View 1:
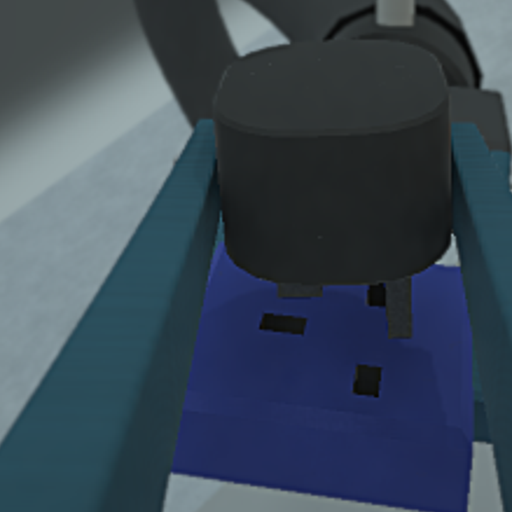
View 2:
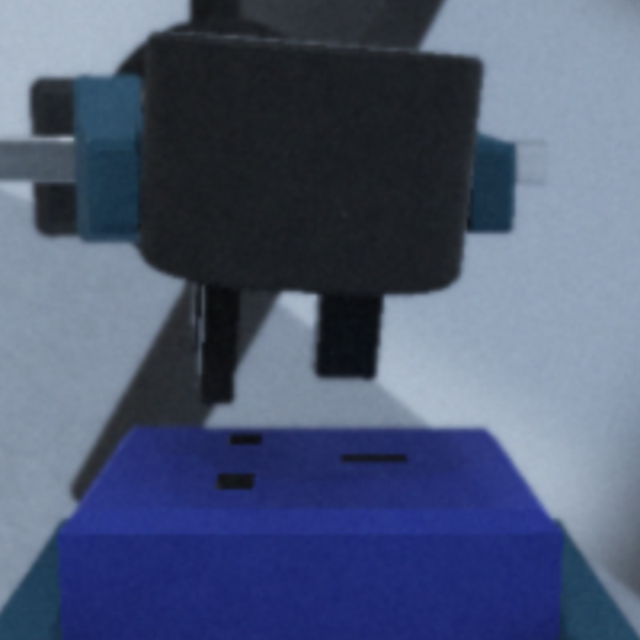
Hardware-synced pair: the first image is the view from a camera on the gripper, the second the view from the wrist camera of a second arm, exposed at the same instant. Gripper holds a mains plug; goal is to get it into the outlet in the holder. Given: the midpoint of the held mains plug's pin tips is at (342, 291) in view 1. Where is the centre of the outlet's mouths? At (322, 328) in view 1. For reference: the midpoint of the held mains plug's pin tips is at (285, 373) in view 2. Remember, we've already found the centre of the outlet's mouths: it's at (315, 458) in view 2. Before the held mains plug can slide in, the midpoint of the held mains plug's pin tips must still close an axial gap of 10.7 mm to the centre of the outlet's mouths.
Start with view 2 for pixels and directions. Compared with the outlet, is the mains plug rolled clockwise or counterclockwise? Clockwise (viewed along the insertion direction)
Counterclockwise

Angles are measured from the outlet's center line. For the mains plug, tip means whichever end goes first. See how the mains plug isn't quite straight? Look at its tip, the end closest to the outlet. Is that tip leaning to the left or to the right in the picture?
Left

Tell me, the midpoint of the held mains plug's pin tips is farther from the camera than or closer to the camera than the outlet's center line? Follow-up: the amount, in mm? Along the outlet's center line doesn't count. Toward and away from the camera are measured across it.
Farther, 1.9 mm

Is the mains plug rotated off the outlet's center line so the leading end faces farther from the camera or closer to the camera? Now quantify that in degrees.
Farther, 6.1 degrees

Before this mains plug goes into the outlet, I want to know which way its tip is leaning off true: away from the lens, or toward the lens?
Away from the lens
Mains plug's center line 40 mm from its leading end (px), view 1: (331, 82)
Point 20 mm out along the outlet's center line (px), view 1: (323, 240)
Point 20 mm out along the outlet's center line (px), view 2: (315, 302)
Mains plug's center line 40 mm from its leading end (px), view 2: (308, 49)
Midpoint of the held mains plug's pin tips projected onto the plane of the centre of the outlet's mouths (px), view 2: (285, 455)
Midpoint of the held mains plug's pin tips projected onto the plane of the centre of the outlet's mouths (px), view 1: (341, 338)

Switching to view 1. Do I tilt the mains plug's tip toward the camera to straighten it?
No.
